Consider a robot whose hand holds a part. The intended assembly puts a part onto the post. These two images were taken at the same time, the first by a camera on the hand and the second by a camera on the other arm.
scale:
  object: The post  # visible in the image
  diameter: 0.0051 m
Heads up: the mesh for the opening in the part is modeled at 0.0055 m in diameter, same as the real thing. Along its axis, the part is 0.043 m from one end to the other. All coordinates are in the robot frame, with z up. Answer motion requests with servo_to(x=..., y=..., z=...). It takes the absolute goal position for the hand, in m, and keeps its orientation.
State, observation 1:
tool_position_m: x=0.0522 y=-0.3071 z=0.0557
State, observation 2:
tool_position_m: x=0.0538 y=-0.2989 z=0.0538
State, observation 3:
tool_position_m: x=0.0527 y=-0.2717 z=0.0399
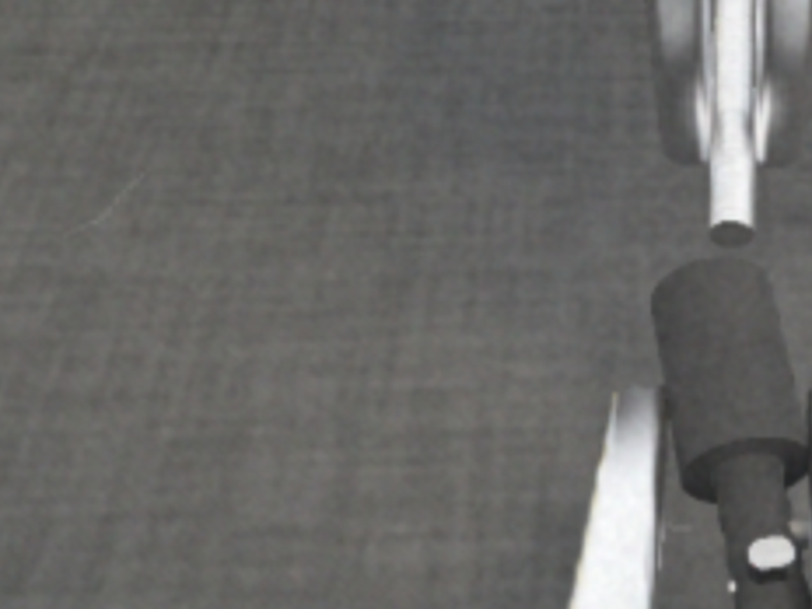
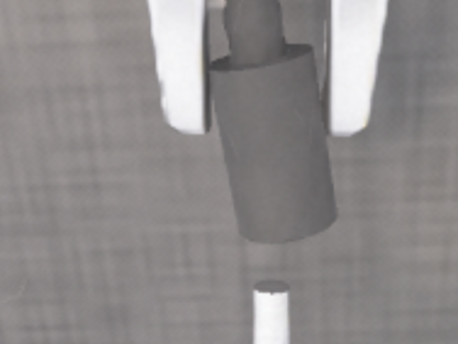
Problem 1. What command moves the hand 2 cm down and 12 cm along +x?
servo_to(x=0.1727, y=-0.2717, z=0.0199)

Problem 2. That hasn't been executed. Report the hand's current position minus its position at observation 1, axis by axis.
x=0.0005 y=0.0354 z=-0.0158
